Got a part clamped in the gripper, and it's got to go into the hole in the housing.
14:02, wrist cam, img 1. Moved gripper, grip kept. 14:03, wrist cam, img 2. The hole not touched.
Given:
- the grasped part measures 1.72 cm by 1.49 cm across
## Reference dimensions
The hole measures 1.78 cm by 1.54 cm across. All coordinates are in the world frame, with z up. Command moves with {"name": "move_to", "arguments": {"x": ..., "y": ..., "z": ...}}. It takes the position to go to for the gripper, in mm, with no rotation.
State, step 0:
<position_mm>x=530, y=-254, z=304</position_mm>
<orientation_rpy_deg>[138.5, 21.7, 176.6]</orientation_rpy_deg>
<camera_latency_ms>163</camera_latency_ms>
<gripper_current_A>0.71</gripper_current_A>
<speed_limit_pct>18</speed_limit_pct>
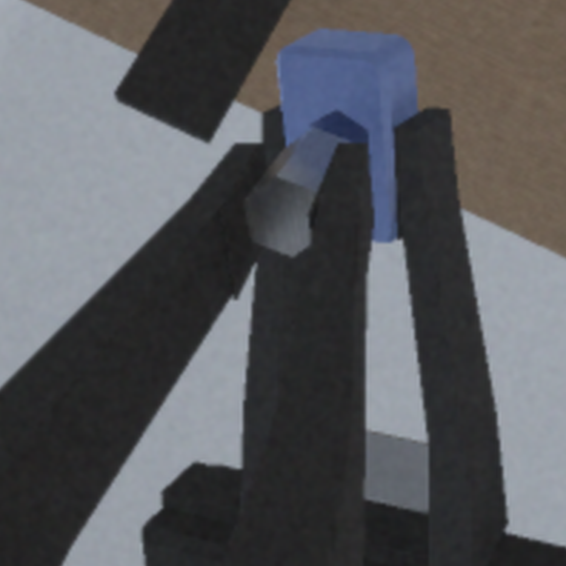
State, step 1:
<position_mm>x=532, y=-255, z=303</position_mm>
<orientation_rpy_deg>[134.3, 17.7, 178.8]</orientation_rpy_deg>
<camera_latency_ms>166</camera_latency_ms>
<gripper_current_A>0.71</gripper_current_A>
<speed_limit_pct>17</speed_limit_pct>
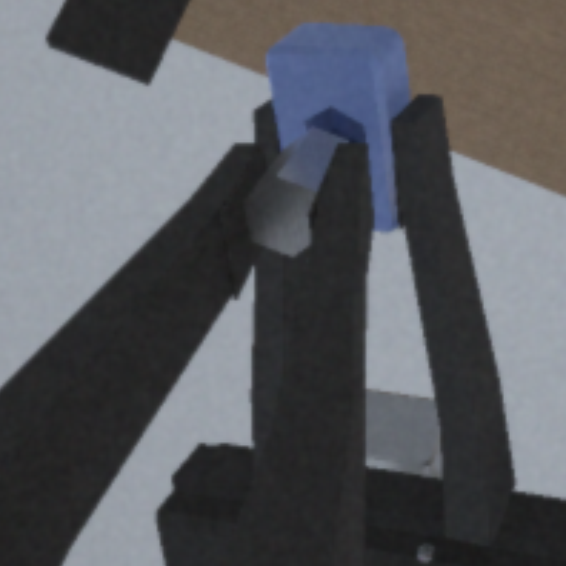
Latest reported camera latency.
166 ms
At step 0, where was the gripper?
x=530, y=-254, z=304
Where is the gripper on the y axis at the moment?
-255
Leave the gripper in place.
{"name": "move_to", "arguments": {"x": 532, "y": -255, "z": 303}}
